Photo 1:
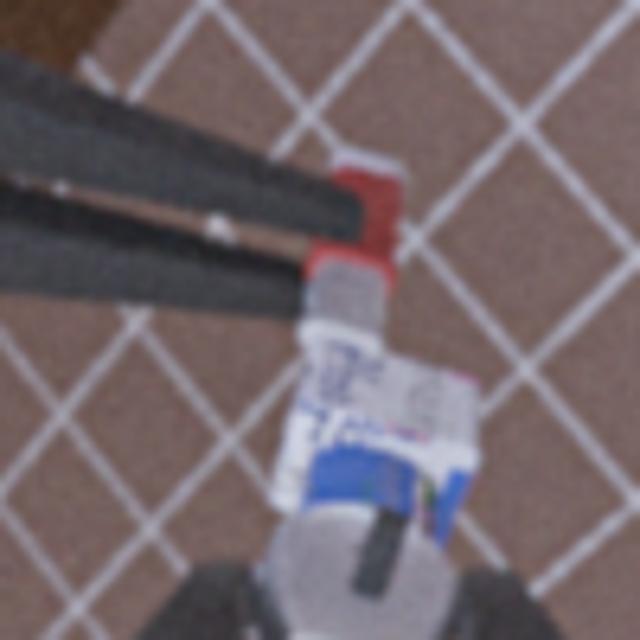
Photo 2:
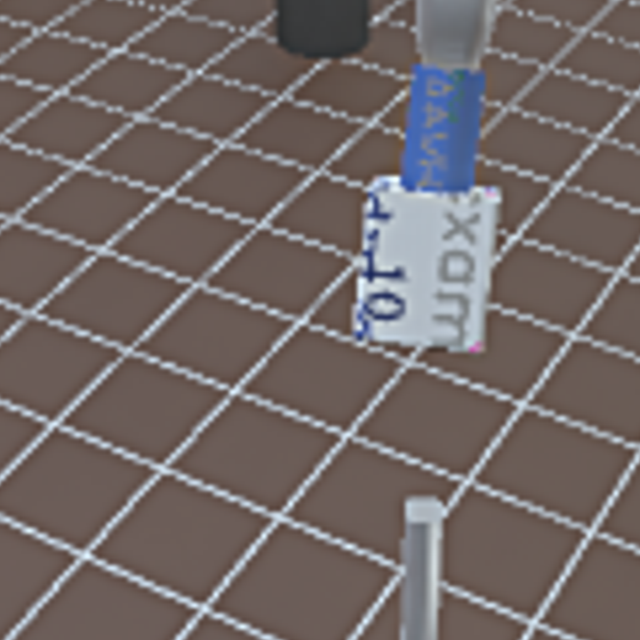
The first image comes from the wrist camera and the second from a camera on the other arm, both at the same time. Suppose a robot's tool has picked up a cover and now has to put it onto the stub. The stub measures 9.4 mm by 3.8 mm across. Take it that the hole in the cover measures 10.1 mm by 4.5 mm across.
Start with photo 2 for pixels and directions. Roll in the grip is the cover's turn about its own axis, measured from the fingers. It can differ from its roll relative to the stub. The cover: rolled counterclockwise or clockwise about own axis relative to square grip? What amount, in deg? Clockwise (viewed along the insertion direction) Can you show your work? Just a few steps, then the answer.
Across its leading end, its midline runs from (358, 325) to (481, 338)
Square in the fingers, that would run from (359, 327) to (479, 335)
So it's rolled about 15° clockwise
=> Clockwise, 15°
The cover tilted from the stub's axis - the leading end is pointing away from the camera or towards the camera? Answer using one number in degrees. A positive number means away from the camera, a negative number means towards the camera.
0
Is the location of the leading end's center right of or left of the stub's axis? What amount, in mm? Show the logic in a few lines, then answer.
Leading end at (420, 331), stub at (423, 509)
Gap along the axis ≈ 17.6 mm
Pushed straight on, it lands at (414, 494)
Its miss has a component of 9.4 px left
Scale that way ≈ 9.54 px/mm
Offset = 9.4 / 9.54 = 1.0 mm
=> Left, 1.0 mm
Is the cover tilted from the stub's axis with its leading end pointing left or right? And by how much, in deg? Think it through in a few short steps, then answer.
Leading end at (420, 331)
30 mm back along its center line: (453, 44)
If it were straight, that would be at (430, 42)
The difference has a component of 22.3 px right
At about 9.93 px/mm, that's 22.3 / 9.93 = 2.2 mm
Its tail end leans asin(2.2 / 30) = 4° that way, so its leading end points left
=> Left, 4°
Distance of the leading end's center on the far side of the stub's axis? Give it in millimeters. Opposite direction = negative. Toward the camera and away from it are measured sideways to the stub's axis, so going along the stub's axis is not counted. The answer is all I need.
5.6
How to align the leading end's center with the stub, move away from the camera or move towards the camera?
Towards
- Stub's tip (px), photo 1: (340, 341)
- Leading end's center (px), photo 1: (382, 407)
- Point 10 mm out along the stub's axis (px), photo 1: (334, 375)
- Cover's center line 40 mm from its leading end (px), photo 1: (355, 615)
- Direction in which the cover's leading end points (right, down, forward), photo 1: [0.05, -0.46, 0.89]
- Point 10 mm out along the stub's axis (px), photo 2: (426, 415)
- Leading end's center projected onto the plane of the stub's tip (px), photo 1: (389, 346)
